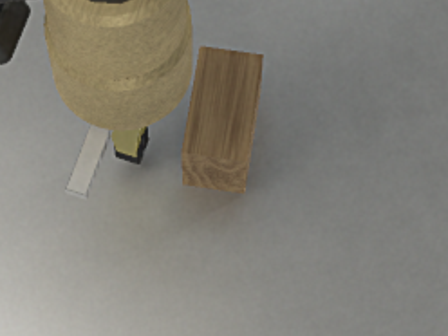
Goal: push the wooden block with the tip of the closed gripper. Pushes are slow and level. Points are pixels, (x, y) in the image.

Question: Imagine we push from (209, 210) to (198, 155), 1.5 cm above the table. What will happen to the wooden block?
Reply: It slides, and turns clockwise by about 15° (seen from above).
